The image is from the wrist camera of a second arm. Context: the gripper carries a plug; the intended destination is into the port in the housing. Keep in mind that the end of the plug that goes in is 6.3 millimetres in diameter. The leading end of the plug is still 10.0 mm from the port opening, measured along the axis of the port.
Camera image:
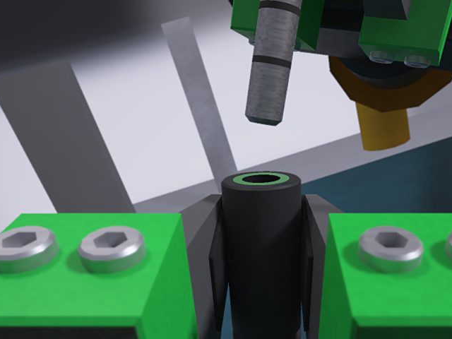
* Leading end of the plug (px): [262, 123]
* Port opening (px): [261, 178]
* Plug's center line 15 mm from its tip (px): [277, 24]
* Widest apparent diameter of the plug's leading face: 26 px
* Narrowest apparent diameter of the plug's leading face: 1 px
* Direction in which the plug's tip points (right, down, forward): [-0.16, 0.93, 0.32]
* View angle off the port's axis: 78 degrees
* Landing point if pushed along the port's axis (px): [264, 182]
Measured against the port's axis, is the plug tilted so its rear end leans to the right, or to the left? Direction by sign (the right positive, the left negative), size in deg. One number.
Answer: +11
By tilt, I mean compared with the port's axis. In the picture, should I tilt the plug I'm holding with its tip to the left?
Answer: No
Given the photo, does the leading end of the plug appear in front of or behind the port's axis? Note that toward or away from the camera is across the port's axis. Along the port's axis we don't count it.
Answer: In front
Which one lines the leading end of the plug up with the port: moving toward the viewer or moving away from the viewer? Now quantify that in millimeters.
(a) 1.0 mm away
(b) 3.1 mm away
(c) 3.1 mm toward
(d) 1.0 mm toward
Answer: b
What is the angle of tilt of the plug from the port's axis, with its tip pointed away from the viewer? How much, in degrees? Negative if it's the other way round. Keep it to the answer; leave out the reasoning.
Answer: -4
